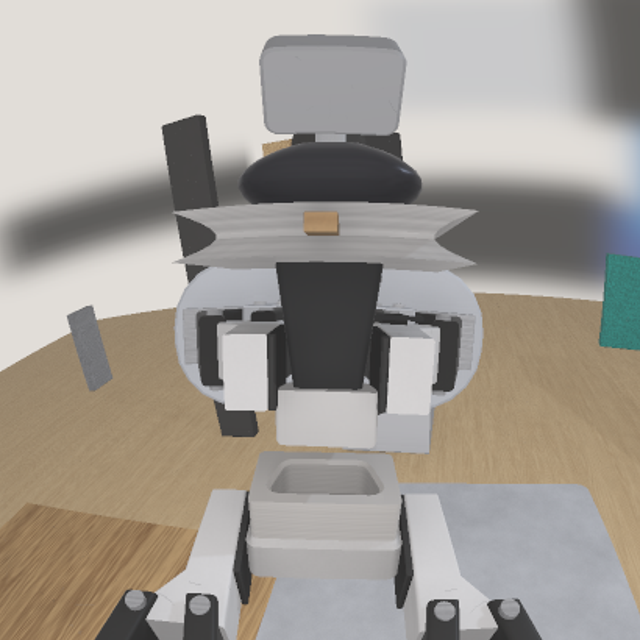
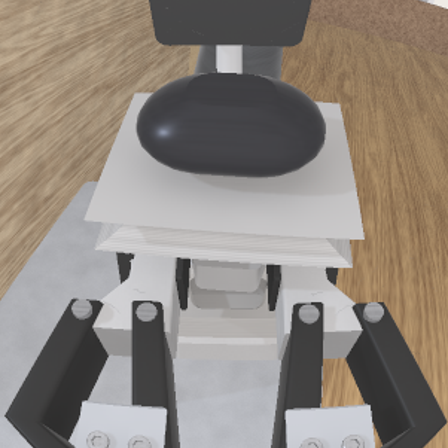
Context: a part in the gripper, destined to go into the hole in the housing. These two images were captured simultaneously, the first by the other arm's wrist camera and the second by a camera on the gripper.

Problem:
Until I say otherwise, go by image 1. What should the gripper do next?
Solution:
Tilt the part's rear end 9.9° closer to the camera, pivoting on its leading end. Turn it 3.9° counterclockwise, as seen from its rear end. Move the part 2.0 mm closer to the camera. Then push it straight in.
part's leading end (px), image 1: x=327, y=439
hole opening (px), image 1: x=325, y=475
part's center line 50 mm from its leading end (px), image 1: x=329, y=221
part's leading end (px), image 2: x=227, y=276
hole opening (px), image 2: x=228, y=290
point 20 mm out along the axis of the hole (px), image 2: x=228, y=246
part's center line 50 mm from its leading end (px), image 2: x=230, y=153
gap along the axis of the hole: 8.9 mm
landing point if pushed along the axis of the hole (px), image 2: x=227, y=295
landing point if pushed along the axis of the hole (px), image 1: x=326, y=471
